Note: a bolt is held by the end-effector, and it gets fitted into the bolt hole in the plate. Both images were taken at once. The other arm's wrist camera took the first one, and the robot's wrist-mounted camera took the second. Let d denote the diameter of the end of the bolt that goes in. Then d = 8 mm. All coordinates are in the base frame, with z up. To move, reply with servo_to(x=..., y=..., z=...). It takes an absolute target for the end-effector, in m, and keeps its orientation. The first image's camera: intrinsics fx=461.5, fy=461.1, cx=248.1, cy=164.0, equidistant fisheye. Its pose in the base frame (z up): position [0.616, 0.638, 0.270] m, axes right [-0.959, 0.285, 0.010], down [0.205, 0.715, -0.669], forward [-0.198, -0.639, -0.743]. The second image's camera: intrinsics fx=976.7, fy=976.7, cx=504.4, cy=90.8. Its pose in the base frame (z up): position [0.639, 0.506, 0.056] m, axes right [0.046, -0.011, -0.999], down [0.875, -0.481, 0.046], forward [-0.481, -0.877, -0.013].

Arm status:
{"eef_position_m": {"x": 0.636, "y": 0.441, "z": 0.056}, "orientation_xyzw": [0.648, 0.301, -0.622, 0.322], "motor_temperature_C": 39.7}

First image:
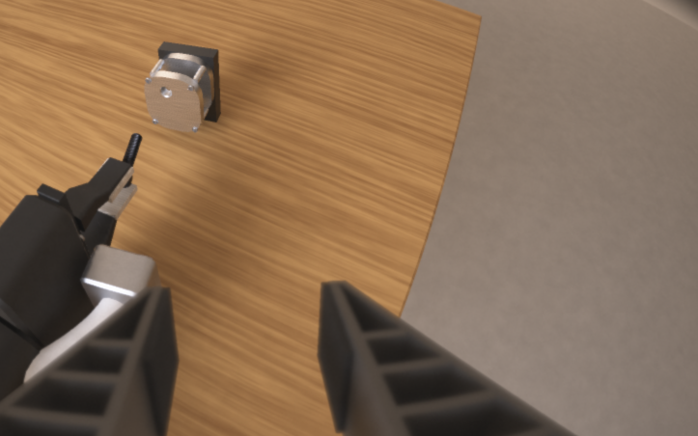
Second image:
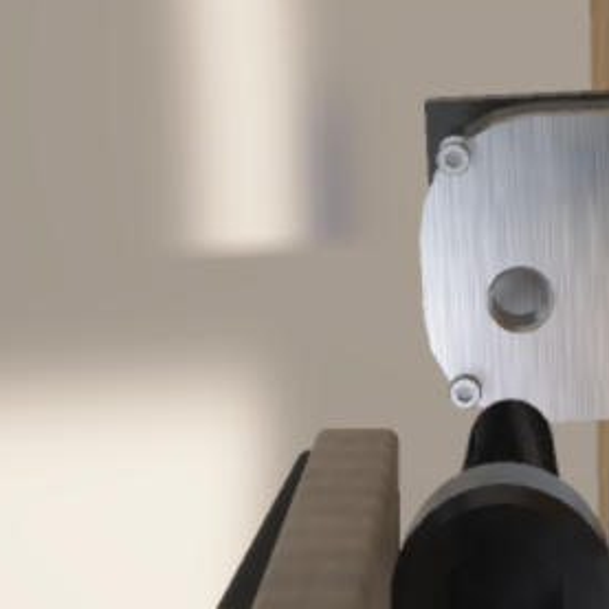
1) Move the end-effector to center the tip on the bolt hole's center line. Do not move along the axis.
servo_to(x=0.637, y=0.440, z=0.053)
